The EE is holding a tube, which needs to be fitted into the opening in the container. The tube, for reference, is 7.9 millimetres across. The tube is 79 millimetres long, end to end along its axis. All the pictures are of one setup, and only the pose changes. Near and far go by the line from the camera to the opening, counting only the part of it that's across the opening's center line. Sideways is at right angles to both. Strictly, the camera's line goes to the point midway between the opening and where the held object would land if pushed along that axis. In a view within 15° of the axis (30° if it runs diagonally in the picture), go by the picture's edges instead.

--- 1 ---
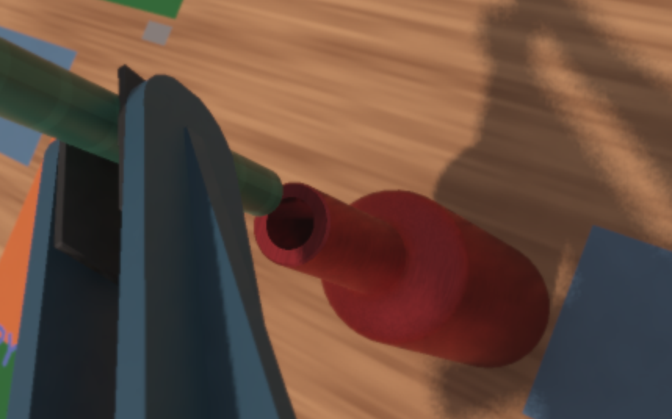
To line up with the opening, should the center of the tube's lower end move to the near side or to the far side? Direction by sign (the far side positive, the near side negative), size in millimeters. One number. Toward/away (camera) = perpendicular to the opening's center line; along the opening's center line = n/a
-3.5
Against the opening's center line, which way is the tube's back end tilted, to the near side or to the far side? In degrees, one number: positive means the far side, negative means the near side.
-3
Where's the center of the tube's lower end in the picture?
x=260, y=191

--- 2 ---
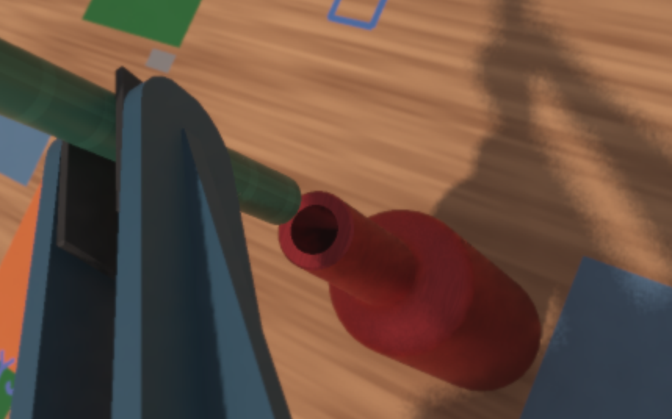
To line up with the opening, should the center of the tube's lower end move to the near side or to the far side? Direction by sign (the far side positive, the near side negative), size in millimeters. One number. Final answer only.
+0.9
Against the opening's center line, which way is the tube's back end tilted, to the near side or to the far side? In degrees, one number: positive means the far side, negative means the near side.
+3
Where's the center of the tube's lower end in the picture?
x=279, y=199
